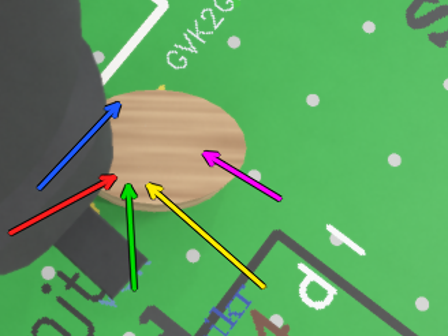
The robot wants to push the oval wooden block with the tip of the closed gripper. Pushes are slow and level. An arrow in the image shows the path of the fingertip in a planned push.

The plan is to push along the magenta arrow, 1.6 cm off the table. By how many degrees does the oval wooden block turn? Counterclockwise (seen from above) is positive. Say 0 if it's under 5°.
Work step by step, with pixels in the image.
The push goes from (279, 198) to (205, 153).
In the image, it goes mostly left.
The center of mass is at (156, 153).
The push's line passes above the center of mass.
Pushing left, above the center of mass, turns it counterclockwise.
Answer: 9
